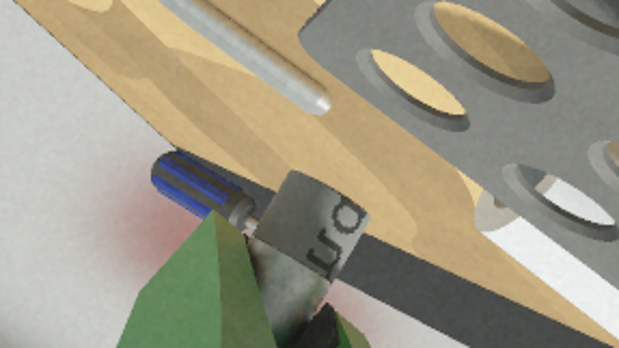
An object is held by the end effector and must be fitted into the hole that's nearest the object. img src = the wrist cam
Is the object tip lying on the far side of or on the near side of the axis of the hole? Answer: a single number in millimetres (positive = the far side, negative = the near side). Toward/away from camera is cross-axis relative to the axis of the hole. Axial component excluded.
4.9
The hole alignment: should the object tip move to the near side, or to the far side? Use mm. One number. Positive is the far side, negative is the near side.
-4.9
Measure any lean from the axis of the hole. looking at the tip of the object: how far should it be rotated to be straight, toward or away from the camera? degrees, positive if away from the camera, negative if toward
+5°
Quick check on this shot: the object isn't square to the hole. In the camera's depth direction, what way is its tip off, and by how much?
Toward the camera, 5°
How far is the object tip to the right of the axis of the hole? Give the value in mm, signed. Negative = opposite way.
-1.3
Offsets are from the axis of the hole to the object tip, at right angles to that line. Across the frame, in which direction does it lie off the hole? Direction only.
left
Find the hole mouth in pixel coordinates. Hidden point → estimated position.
x=411, y=91
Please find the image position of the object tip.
x=331, y=192
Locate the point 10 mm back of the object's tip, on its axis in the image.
x=297, y=249
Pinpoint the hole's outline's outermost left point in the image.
x=364, y=59
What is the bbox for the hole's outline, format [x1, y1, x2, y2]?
[364, 55, 461, 126]
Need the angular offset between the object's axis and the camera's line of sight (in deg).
84
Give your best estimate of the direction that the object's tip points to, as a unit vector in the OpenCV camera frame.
[0.51, -0.86, 0.07]
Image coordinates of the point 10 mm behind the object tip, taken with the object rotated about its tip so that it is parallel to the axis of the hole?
x=294, y=246
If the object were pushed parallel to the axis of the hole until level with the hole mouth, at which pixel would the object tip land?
x=399, y=94
